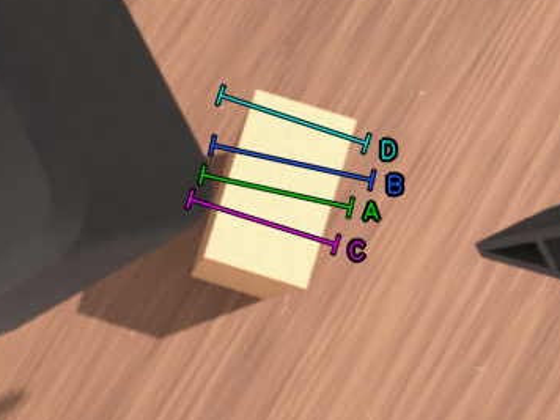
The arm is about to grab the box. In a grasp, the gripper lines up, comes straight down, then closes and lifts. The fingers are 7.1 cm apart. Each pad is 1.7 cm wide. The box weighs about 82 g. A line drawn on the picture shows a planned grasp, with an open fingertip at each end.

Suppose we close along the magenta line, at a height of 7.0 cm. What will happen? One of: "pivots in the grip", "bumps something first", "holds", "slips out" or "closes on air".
holds
